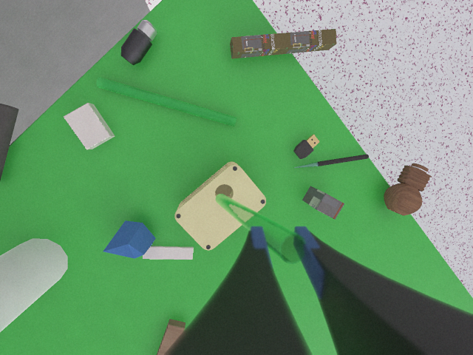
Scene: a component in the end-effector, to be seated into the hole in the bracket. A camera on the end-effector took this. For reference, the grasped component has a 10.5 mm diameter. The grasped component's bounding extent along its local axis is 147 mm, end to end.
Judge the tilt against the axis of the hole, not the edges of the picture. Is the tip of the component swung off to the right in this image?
No.
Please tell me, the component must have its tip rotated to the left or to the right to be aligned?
To the right.
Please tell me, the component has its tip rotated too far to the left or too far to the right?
Too far to the left.
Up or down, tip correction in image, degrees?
Up 8°
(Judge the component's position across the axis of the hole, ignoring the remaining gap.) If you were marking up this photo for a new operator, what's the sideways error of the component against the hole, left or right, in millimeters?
Left, 4.8 mm
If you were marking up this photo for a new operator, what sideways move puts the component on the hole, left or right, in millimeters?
Right, 4.8 mm
